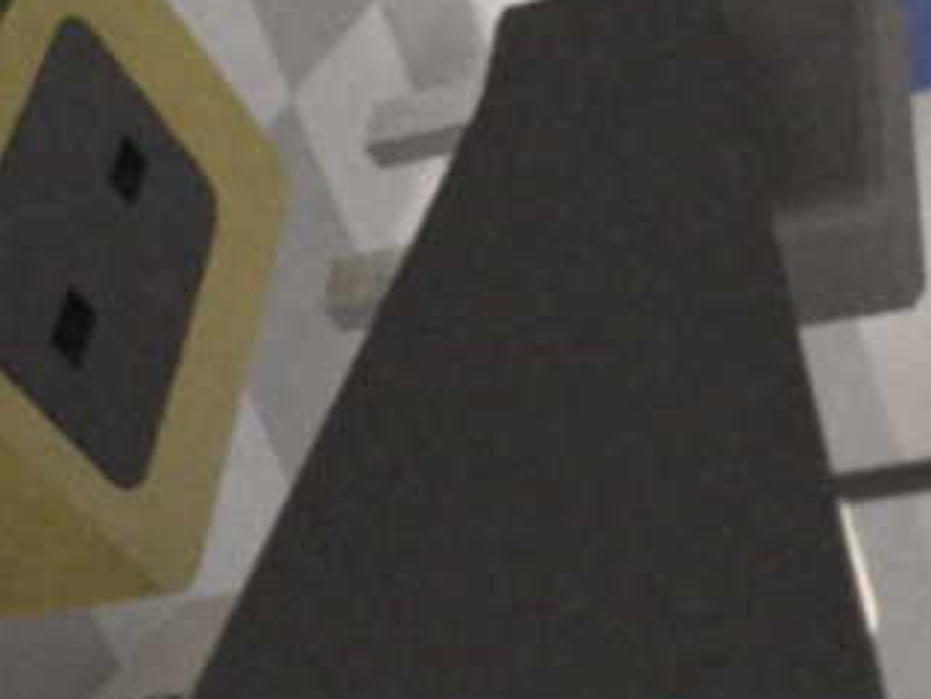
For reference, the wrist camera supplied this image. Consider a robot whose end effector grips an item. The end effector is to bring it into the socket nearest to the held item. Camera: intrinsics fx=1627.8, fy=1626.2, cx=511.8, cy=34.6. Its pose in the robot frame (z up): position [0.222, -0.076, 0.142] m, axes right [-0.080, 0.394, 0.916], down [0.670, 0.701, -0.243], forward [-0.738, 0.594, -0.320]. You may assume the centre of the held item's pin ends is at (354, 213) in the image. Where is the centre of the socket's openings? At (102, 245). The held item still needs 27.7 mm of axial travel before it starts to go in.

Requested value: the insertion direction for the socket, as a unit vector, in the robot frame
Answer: [0.00, 0.00, -1.00]
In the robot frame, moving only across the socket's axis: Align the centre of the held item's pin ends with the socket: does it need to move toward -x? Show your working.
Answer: Move toward the bottom of the picture ≈ -2.9 mm, along [0.69, 0.73, 0.00]
Move further from the camera ≈ -4.8 mm, along [-0.73, 0.69, 0.00]
x: -2.9 × 0.69 + -4.8 × -0.73 = 1.5 mm
So: No
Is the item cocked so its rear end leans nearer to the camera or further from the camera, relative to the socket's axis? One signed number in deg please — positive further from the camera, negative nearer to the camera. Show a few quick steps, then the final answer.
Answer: If it were straight, the item would be seen about 64° from end-on
It's seen about 62° from end-on
Its rear end leans 64 - 62 = 2° nearer to the camera, so its tip points further from the camera
So: -2
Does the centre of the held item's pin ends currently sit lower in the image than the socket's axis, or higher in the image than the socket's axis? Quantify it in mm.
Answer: 2.9 mm lower
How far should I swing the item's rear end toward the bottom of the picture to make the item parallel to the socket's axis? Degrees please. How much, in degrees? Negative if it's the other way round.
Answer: -1
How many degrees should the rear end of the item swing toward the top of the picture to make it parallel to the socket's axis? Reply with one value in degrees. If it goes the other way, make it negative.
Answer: +1
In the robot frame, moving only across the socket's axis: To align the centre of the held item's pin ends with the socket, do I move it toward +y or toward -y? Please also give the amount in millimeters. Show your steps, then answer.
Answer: Move toward the bottom of the picture ≈ -2.9 mm, along [0.69, 0.73, 0.00]
Move further from the camera ≈ -4.8 mm, along [-0.73, 0.69, 0.00]
y: -2.9 × 0.73 + -4.8 × 0.69 = -5.4 mm
So: 5.4 mm -y
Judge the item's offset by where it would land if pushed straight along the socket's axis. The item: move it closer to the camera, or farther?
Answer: Closer
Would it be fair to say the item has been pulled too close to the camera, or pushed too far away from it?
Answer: pushed
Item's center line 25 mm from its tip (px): (573, 166)
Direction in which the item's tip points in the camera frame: [-0.90, 0.23, 0.36]
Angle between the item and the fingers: 87°
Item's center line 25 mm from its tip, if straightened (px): (575, 161)
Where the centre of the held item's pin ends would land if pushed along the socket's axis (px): (132, 265)
